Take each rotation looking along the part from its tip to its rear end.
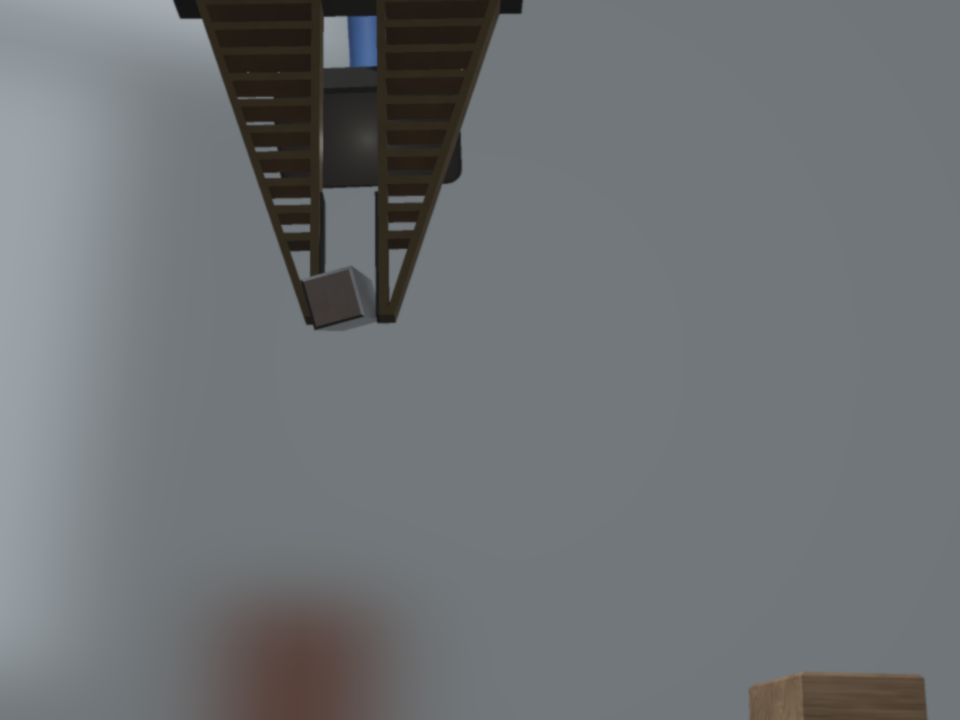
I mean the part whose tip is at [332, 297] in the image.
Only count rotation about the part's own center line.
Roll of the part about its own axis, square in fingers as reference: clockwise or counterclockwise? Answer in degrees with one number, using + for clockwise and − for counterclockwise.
-14
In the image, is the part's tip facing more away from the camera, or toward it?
toward
